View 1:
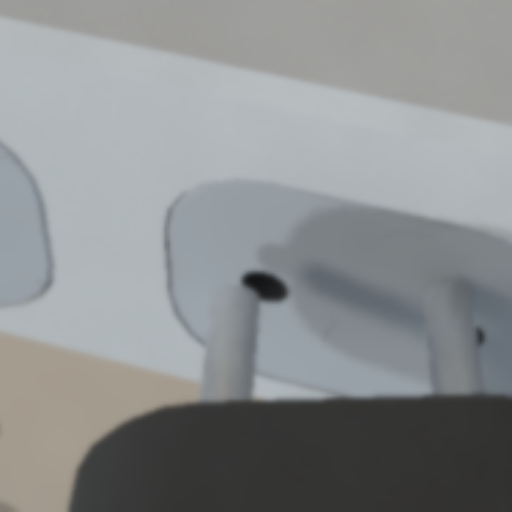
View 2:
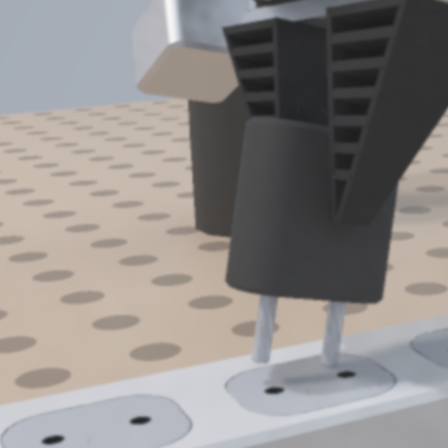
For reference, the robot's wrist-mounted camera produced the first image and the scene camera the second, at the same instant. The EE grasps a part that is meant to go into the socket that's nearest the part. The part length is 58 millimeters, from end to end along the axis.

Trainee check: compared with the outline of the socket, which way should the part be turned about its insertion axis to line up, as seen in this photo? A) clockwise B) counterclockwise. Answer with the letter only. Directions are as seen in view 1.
A
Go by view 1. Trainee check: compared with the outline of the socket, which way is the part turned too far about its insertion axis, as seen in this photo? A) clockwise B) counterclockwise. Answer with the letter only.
B
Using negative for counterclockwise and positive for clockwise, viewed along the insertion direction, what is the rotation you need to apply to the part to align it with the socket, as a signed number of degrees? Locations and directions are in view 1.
+3°
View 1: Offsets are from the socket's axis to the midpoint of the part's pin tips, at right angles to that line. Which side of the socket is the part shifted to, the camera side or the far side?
The camera side, 6.1 mm.
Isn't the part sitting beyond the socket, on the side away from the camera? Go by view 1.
No
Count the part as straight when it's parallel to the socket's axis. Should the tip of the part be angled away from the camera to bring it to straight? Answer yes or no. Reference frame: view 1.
no
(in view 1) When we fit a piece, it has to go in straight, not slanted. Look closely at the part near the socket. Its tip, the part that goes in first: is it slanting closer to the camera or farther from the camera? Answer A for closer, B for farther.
B
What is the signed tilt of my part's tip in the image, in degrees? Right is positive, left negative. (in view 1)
-13°
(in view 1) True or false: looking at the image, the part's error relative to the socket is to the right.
False
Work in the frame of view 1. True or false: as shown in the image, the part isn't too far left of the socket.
False
